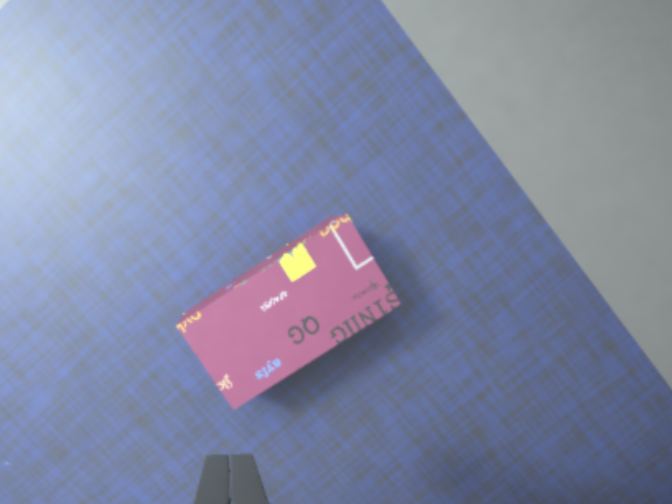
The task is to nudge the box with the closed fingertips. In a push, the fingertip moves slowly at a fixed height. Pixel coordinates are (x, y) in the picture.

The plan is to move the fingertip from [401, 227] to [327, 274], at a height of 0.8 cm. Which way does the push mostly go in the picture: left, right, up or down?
left

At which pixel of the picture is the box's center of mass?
[283, 309]

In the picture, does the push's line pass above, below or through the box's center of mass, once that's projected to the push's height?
Through it

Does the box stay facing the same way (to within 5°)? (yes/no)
yes
